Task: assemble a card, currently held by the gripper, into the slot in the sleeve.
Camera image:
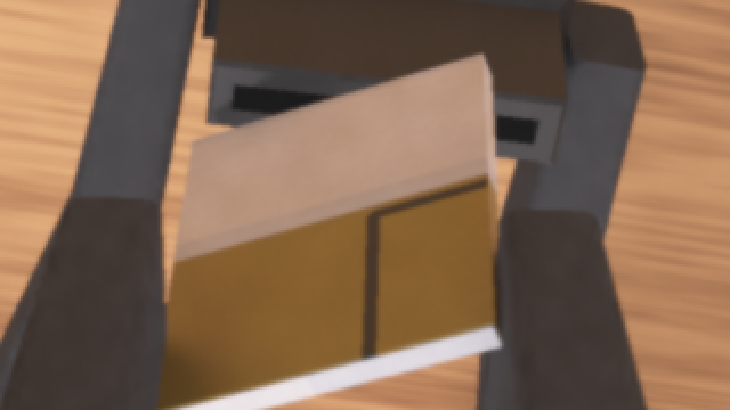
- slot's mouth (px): (385, 114)
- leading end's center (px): (339, 107)
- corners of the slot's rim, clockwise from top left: (233, 84), (540, 119), (534, 144), (231, 109)
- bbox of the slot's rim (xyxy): [231, 84, 540, 144]
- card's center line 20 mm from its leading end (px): (330, 267)
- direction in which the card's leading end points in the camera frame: [0.04, -0.61, 0.80]
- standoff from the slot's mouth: 2 mm
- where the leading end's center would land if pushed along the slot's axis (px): (340, 90)
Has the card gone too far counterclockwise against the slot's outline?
Yes
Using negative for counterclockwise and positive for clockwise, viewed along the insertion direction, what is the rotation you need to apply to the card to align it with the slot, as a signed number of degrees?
+28°
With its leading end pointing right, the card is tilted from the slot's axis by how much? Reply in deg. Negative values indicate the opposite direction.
0
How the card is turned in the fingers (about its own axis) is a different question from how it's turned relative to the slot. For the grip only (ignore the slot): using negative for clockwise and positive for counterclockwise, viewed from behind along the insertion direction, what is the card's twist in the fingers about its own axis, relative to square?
22°
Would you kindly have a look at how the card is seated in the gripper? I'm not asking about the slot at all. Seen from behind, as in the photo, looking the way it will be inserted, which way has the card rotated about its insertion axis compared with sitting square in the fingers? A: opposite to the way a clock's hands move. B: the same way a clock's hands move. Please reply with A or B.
A
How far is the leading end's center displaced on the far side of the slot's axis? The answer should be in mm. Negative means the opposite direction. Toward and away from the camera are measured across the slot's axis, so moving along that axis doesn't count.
-2
